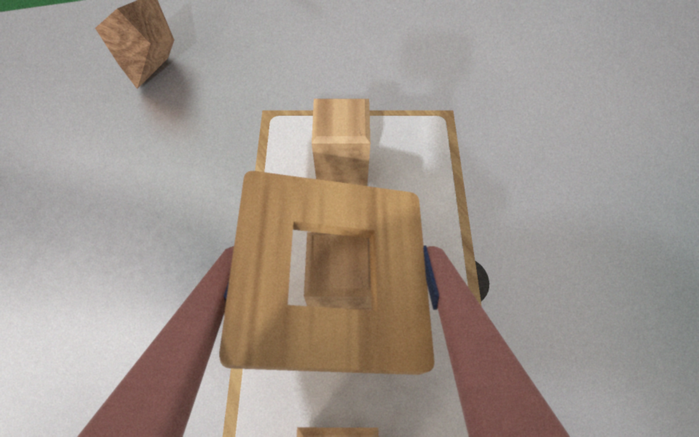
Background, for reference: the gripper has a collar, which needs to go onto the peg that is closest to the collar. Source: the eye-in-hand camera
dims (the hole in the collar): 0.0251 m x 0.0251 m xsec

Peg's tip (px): (339, 260)
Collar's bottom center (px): (330, 271)
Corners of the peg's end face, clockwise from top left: (312, 234), (367, 234), (368, 288), (309, 288)
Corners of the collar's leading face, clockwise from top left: (244, 179), (412, 201), (426, 375), (217, 368)
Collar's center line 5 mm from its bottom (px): (333, 265)
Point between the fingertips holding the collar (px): (334, 251)
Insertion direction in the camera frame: [0.00, 0.45, 0.89]
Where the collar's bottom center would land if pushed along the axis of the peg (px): (331, 281)
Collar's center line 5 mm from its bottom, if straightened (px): (329, 266)
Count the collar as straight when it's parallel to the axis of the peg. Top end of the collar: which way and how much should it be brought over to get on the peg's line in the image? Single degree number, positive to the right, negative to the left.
-14°
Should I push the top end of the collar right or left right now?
Left
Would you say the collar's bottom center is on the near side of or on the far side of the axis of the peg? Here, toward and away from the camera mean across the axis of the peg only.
Near side
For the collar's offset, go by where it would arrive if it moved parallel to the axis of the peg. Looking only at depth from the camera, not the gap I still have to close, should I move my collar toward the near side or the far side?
Toward the far side.
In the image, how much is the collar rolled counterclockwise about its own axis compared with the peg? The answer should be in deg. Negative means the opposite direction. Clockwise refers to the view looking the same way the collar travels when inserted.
0
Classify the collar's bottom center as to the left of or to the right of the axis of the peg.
Left
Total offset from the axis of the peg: 0.75 cm
